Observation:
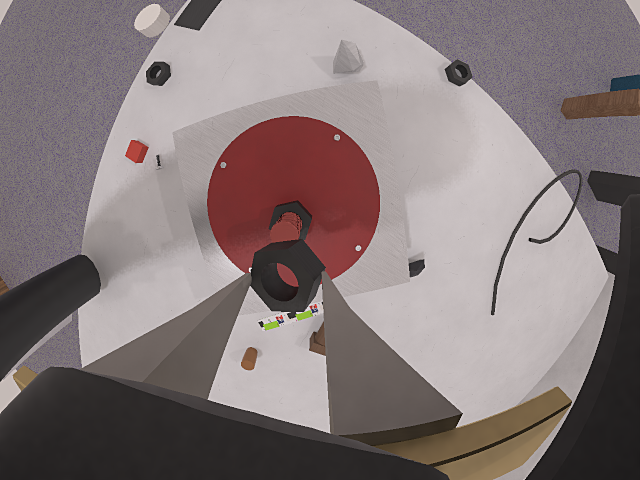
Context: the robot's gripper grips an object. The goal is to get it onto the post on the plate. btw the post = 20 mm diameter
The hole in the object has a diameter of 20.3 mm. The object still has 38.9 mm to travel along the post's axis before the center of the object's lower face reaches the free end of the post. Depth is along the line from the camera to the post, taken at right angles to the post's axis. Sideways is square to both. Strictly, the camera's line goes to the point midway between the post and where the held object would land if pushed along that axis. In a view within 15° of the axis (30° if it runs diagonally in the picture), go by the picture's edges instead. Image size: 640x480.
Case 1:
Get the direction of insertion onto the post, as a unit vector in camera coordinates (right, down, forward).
[-0.04, -0.27, 0.96]
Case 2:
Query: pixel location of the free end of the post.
[284, 235]
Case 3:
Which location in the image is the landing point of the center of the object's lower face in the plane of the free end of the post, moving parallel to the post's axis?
[298, 248]
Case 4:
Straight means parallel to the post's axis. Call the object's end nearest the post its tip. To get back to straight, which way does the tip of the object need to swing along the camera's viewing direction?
Away from the camera
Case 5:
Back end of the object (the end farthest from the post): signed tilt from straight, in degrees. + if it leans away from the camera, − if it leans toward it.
8.7°
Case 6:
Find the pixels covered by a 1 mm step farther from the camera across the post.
1.4
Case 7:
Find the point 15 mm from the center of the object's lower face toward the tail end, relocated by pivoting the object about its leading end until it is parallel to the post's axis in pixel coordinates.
[291, 281]
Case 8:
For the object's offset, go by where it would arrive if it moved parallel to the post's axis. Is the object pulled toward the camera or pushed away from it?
pushed
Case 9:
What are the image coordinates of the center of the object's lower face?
[293, 269]
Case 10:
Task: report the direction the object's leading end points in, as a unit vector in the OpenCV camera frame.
[0.30, -0.28, 0.91]
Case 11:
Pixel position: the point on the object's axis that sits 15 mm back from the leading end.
[280, 281]
